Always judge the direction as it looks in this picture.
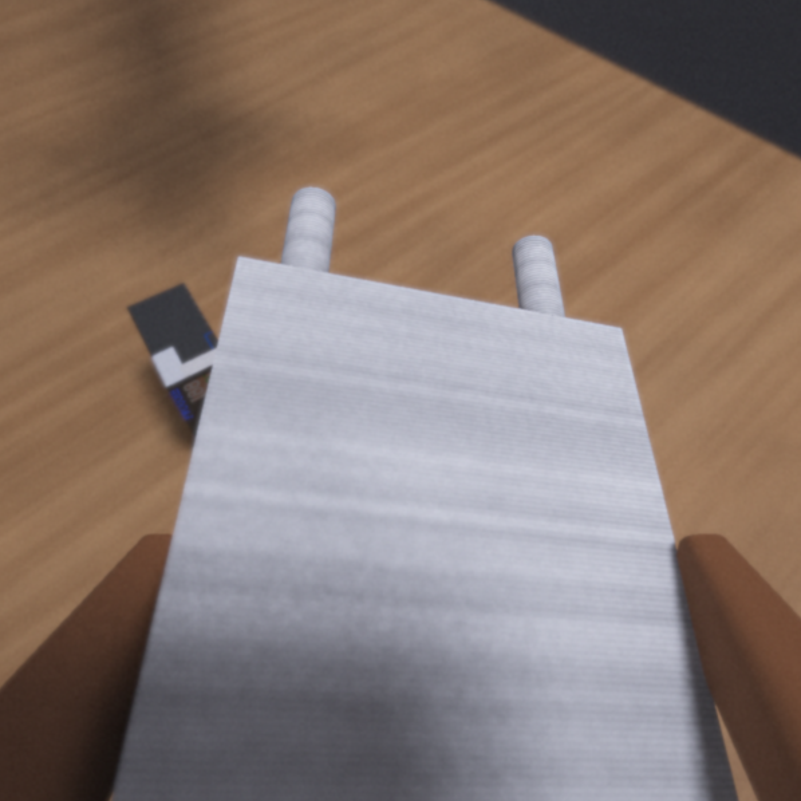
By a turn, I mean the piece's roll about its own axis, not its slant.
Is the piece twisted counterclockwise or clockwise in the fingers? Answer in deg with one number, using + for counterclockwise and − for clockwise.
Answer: -17
